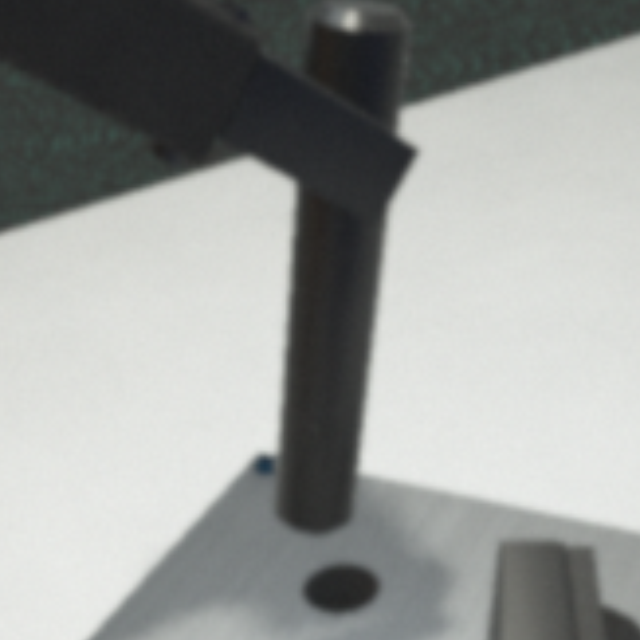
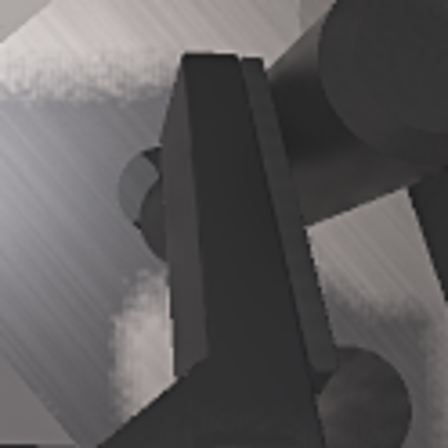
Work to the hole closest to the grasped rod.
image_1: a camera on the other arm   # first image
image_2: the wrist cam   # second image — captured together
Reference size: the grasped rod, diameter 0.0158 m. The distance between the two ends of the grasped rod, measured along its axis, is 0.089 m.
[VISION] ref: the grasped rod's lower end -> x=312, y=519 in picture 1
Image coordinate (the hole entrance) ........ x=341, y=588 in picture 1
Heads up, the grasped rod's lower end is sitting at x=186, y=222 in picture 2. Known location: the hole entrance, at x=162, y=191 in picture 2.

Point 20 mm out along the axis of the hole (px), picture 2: x=188, y=194
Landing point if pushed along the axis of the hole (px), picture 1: x=321, y=594
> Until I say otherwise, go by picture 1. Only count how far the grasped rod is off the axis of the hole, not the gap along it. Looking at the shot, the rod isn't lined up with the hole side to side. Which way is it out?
Left
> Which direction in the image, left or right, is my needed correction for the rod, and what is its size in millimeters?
Right, 4 mm
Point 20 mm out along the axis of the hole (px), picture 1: x=333, y=508
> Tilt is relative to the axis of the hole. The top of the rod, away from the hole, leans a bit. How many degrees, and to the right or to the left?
10° to the right
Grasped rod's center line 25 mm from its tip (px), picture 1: x=323, y=400
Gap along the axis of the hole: 19 mm
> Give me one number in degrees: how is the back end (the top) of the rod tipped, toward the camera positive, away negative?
-5°
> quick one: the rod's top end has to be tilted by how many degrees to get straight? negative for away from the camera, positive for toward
+5°
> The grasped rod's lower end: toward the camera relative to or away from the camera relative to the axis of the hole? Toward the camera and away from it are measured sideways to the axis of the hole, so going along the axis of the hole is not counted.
Toward
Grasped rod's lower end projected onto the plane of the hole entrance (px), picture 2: x=162, y=216
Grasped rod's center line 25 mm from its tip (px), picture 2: x=224, y=197
